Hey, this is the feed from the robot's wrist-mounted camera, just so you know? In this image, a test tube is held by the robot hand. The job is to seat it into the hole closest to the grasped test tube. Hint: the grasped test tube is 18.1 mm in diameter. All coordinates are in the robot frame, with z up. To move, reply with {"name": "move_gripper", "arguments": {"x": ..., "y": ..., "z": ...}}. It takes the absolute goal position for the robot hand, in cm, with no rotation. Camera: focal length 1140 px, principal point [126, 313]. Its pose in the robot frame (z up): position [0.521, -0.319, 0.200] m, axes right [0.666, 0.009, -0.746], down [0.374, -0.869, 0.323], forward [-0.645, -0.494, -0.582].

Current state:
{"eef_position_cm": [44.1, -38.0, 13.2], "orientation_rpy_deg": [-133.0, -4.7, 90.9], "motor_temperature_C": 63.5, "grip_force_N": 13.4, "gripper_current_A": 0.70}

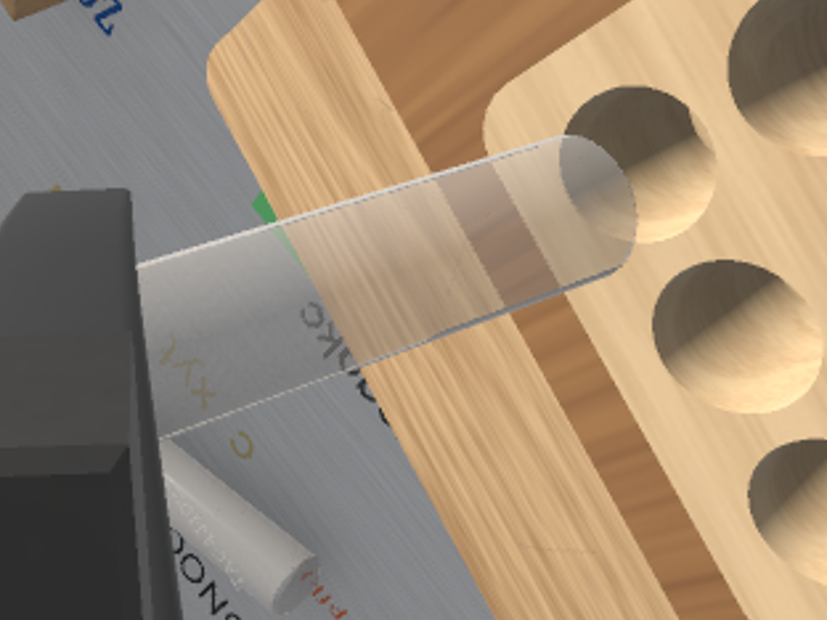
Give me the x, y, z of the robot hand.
[44.1, -38.0, 13.2]
